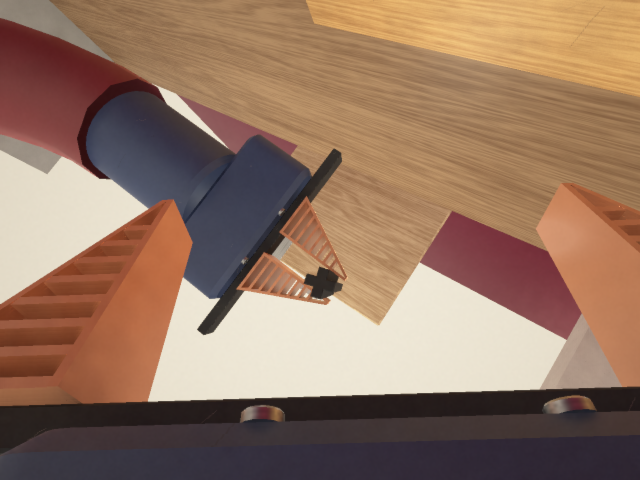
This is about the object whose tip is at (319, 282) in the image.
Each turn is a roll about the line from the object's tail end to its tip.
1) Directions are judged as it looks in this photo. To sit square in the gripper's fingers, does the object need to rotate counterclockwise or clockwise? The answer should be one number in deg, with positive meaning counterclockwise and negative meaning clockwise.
-20

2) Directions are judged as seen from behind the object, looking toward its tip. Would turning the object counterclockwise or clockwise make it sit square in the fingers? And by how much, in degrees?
Counterclockwise, 20 deg

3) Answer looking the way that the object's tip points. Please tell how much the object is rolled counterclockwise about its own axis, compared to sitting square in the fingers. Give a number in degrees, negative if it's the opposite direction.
-20

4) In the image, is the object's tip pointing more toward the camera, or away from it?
Toward
